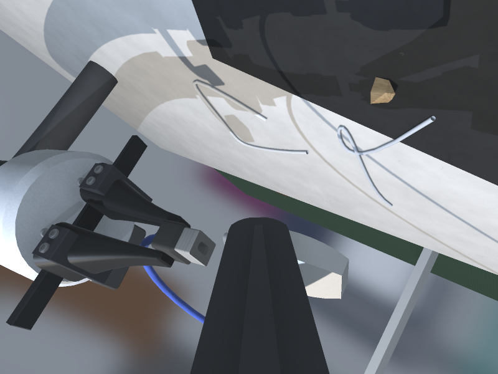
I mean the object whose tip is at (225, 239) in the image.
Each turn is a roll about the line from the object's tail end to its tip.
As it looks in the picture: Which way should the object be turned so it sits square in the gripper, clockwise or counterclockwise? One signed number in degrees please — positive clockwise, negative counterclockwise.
15
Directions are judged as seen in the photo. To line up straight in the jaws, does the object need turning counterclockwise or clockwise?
Clockwise
